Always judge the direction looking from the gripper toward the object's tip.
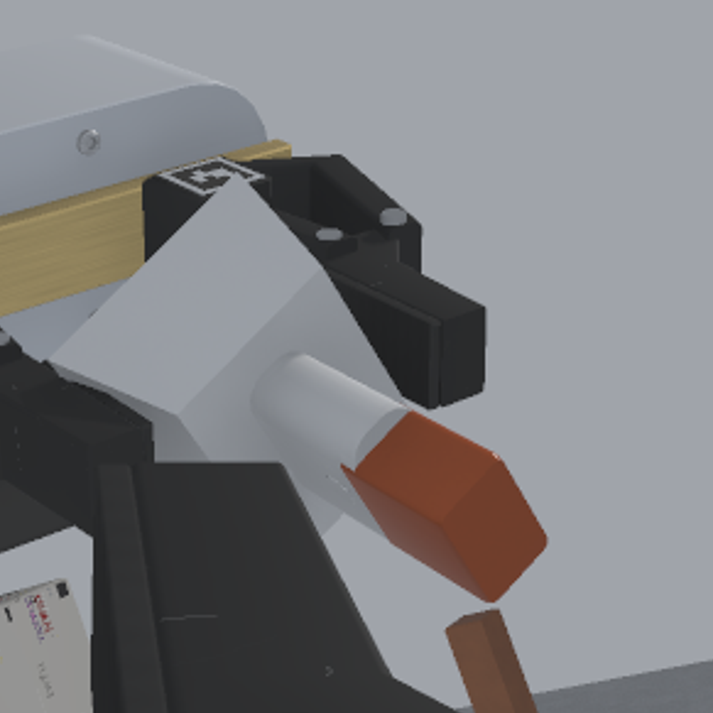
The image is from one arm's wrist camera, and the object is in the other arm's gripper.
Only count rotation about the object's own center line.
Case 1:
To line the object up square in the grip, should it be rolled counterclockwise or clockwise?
Counterclockwise
